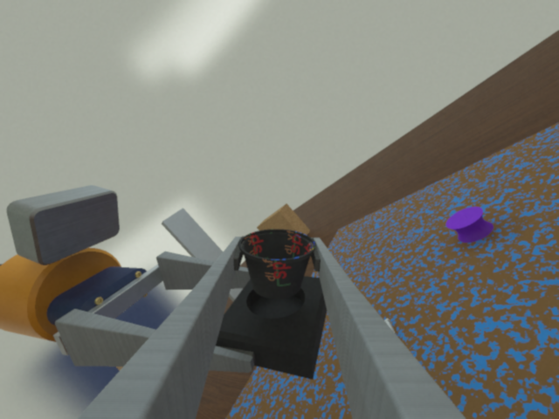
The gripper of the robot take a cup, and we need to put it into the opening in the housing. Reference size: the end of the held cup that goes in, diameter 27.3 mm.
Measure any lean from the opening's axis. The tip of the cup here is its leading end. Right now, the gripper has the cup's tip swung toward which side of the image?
Left
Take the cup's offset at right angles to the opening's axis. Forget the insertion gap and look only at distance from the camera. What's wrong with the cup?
Too close to the camera.
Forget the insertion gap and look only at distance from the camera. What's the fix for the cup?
Move it away from the camera.
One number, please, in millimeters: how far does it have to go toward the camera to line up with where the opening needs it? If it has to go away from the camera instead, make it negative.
-6.4 mm
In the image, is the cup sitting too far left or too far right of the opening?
Right
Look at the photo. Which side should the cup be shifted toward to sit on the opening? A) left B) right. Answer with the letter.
A
